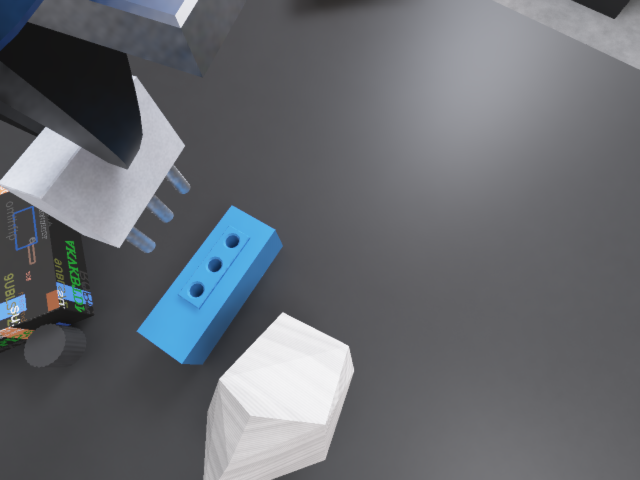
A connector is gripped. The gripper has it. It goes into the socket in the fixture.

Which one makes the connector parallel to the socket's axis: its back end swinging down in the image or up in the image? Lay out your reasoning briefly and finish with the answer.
Leading end at (167, 216)
20 mm back along its center line: (131, 183)
If it were straight, that would be at (134, 187)
The difference has a component of 4.4 px up in the image
At about 3.07 px/mm, that's 4.4 / 3.07 = 1.4 mm
Its back end leans asin(1.4 / 20) = 4° that way, so its leading end points down in the image
=> Down

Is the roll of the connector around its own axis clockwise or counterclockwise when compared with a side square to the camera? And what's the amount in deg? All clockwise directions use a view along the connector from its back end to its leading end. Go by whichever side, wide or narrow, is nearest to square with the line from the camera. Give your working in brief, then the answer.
Across its leading end, its midline runs from (145, 252) to (187, 183)
Square to the camera, that would run from (134, 245) to (197, 189)
So it's rolled about 21° counterclockwise
=> 21° counterclockwise

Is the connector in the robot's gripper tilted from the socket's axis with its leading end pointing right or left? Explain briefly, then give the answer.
Leading end at (167, 216)
20 mm back along its center line: (131, 183)
If it were straight, that would be at (134, 187)
The difference has a component of 3.6 px left
At about 3.31 px/mm, that's 3.6 / 3.31 = 1.1 mm
Its back end leans asin(1.1 / 20) = 3° that way, so its leading end points right
=> Right

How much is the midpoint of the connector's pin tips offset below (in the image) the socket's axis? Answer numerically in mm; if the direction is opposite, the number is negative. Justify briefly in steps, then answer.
Leading end at (167, 216), socket at (214, 264)
Gap along the axis ≈ 25.3 mm
Pushed straight in, it lands at (196, 242)
Its miss has a component of 23.2 px up in the image
Scale that way ≈ 2.32 px/mm
Offset = 23.2 / 2.32 = 10.0 mm
=> -10.0

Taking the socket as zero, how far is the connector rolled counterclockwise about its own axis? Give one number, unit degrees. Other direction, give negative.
+11

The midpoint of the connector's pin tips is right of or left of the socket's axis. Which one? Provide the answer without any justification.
Left

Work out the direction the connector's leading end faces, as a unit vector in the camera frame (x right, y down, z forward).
[0.11, 0.40, 0.91]

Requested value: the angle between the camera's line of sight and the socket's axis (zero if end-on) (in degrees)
27

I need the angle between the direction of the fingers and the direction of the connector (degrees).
10

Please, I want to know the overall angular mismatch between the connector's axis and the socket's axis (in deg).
5
